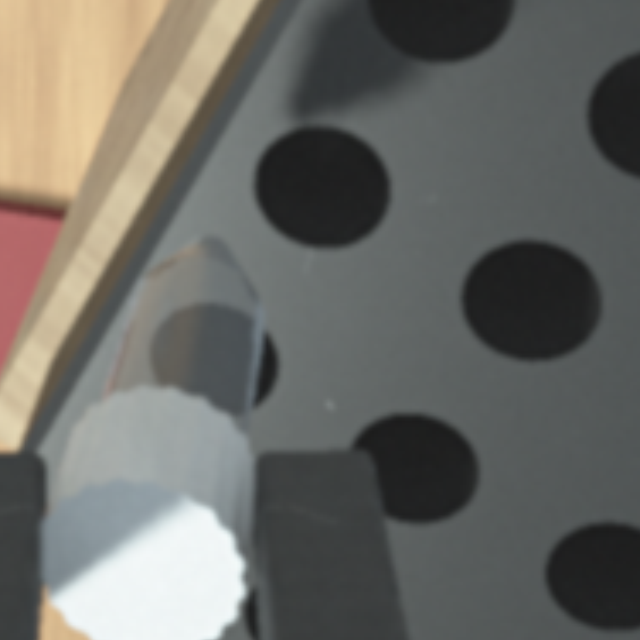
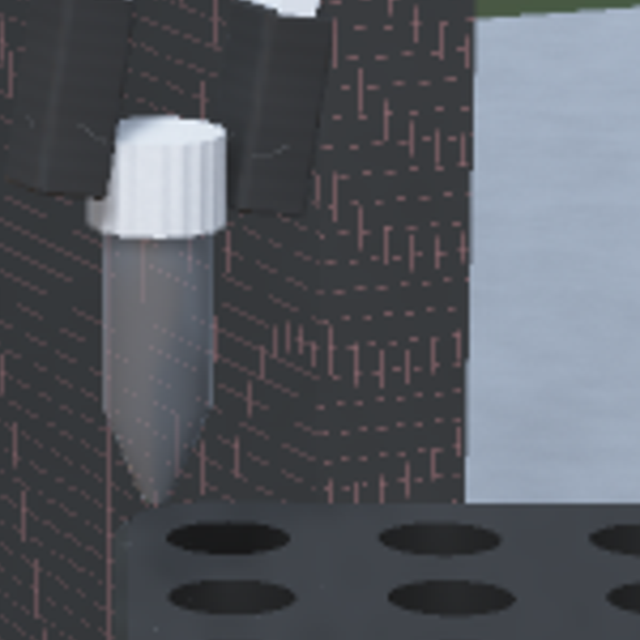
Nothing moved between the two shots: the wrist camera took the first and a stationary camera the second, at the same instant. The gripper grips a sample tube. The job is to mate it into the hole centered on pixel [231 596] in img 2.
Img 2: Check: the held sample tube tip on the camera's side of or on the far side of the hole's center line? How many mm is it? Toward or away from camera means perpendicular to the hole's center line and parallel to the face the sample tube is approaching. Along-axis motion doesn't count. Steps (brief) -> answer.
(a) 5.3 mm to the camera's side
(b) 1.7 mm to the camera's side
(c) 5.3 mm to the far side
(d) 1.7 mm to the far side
Img 2: leading end at [156, 499], hole at [231, 596]
Img 1: leading end at [213, 249], hole at [321, 188]
Let g be the gap along the axis, d the offset away from img 2's camera, and s the offset to the right in img 2
s ≈ -9.3 mm
In img 2 it looks 11.7 mm out along the axis: 0.96 g + 0.28 d = 11.7
In img 1 it looks 7.9 mm out along the axis: 0.5 g - 0.8 d + 0.34 s = 7.9
Solving: g = 13.7 mm, d = -5.3 mm
Answer: a
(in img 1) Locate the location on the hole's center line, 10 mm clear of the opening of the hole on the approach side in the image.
[316, 235]
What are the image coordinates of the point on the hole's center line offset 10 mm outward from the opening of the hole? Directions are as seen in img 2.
[232, 518]
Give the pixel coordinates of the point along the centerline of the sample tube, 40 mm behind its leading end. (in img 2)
[157, 171]
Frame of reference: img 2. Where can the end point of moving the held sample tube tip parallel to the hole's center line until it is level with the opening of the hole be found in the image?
[155, 608]
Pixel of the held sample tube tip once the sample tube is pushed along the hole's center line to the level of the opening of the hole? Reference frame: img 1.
[228, 183]
